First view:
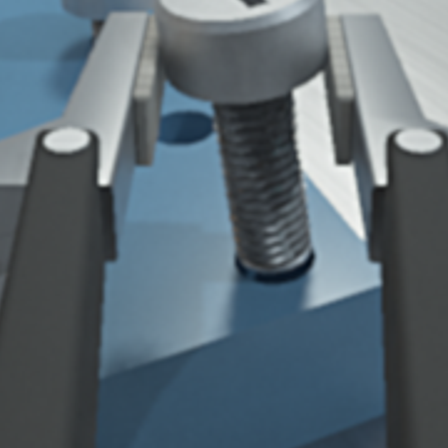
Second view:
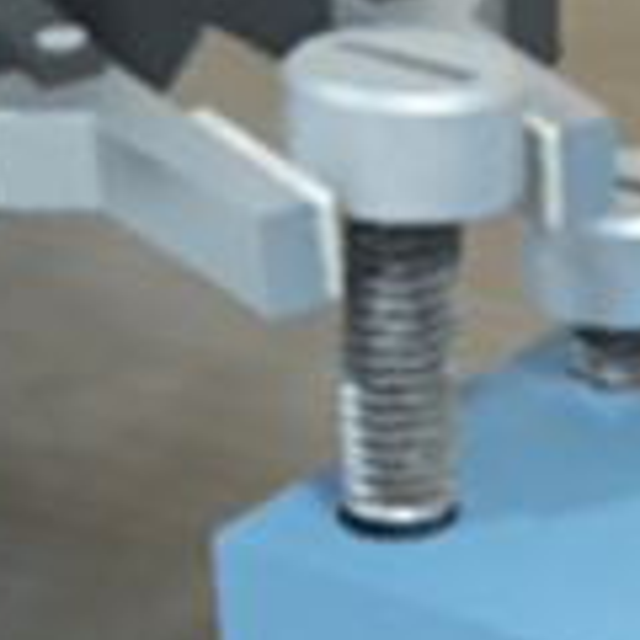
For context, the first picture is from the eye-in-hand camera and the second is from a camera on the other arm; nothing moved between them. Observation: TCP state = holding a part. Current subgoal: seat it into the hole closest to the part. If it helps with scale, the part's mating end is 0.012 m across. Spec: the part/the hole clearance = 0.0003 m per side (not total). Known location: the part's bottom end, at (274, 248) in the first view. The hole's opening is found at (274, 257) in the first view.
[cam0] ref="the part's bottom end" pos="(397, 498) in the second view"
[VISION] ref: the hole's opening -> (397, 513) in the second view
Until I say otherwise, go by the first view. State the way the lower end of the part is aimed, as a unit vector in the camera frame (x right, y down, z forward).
[0.12, 0.89, 0.45]

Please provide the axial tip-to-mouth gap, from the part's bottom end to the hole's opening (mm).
2 mm

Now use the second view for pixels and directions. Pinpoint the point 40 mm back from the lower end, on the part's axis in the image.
(404, 102)

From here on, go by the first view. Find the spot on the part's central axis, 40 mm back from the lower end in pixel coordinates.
(240, 11)

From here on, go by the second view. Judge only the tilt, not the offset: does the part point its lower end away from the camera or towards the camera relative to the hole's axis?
Towards

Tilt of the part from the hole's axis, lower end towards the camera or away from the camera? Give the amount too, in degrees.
Towards, 2°

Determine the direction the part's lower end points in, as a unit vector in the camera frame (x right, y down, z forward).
[-0.07, 0.84, 0.54]

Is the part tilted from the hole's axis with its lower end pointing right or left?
Left

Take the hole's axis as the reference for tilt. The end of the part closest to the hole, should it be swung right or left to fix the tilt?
It should be swung right.

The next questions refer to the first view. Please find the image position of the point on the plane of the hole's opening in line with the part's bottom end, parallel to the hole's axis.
(274, 257)

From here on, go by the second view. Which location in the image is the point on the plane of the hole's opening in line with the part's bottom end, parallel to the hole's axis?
(397, 513)

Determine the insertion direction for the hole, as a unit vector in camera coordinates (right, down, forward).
[-0.02, 0.81, 0.58]

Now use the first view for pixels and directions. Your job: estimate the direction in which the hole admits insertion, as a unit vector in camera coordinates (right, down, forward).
[0.06, 0.89, 0.45]

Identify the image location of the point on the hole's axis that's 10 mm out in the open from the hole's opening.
(271, 203)

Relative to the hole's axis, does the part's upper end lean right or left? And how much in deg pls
Left, 4°

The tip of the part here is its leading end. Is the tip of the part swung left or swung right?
It's swung right.
